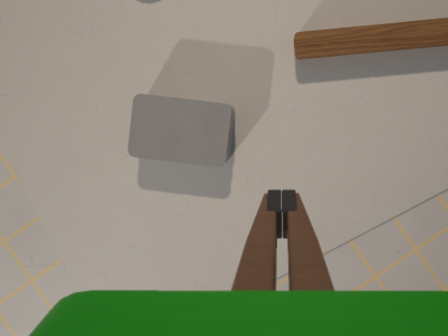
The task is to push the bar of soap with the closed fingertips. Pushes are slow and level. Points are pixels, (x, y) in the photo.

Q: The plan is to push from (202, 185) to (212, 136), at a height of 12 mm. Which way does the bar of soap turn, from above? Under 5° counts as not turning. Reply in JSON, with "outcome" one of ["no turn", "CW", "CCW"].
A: {"outcome": "CCW"}
